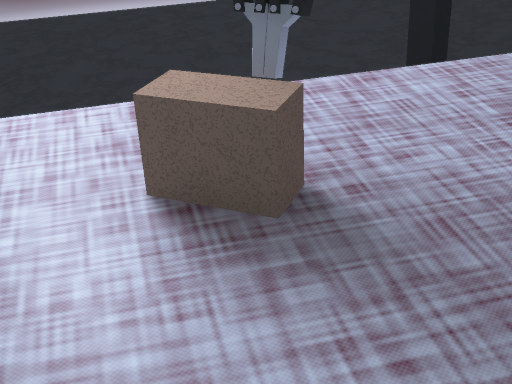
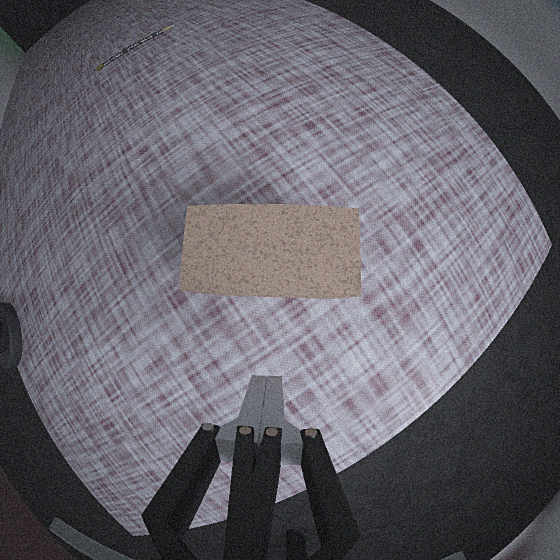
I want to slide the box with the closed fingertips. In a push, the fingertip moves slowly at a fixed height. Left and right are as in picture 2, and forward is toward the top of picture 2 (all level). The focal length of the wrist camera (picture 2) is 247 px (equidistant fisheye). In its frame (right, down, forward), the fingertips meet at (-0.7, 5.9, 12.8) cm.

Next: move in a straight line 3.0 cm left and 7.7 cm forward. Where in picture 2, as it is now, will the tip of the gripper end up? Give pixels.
(215, 249)

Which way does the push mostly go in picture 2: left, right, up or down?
up

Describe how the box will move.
It slides, and turns clockwise by about 35° (seen from above).

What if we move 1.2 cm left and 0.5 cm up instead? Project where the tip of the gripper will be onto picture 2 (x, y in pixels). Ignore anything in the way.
(243, 389)

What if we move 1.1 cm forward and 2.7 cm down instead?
(270, 358)

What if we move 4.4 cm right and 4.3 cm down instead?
(332, 366)
